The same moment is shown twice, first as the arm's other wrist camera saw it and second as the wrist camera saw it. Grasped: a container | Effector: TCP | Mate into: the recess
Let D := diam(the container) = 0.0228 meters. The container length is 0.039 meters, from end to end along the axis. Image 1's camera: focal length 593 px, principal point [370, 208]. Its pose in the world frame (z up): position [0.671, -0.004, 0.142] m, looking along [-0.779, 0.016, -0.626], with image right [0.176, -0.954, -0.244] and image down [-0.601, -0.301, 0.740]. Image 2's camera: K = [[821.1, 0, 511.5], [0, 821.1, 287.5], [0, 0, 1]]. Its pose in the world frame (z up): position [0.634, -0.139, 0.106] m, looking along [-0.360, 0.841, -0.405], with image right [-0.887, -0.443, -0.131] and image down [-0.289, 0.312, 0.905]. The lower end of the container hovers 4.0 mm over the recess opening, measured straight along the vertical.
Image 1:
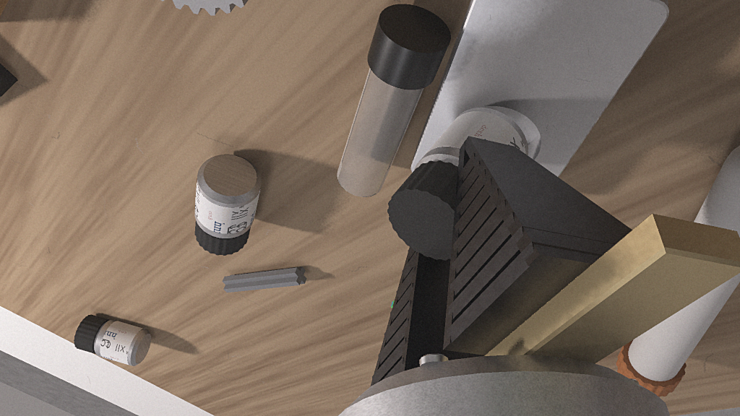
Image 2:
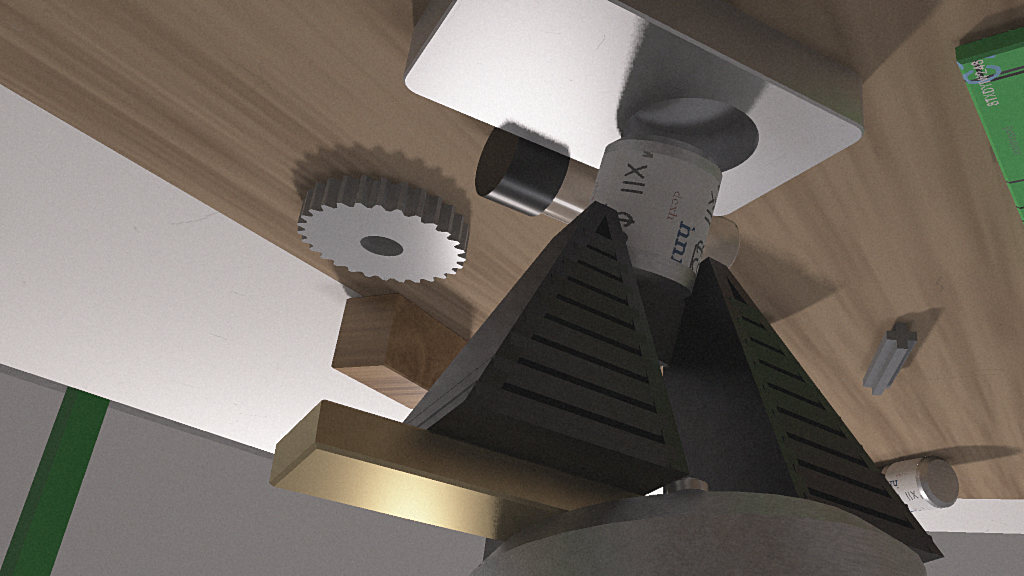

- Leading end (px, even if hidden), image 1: [491, 140]
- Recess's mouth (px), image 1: [494, 141]
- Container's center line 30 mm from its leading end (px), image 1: [443, 203]
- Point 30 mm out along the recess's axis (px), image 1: [481, 220]
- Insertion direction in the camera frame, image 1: [0.24, -0.74, 0.63]
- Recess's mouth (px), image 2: [688, 140]
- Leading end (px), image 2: [665, 154]
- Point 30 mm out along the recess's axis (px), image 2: [681, 280]
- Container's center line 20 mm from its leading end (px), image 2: [638, 253]
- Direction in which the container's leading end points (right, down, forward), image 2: [0.28, -0.95, 0.13]
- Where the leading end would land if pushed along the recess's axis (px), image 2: [666, 137]
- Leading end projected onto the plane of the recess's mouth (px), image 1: [493, 130]
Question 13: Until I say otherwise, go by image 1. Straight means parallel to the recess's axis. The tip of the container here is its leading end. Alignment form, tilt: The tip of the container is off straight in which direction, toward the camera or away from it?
The tip is off straight by 5° away from the camera.
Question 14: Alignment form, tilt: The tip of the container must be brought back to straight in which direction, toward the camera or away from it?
The tip must be brought back 5° toward the camera.
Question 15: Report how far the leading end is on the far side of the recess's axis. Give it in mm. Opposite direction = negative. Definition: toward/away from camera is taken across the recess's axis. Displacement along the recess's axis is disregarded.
-4
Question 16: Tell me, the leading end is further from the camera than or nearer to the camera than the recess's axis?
Nearer
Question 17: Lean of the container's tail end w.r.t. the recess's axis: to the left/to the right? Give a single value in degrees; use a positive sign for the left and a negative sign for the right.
17
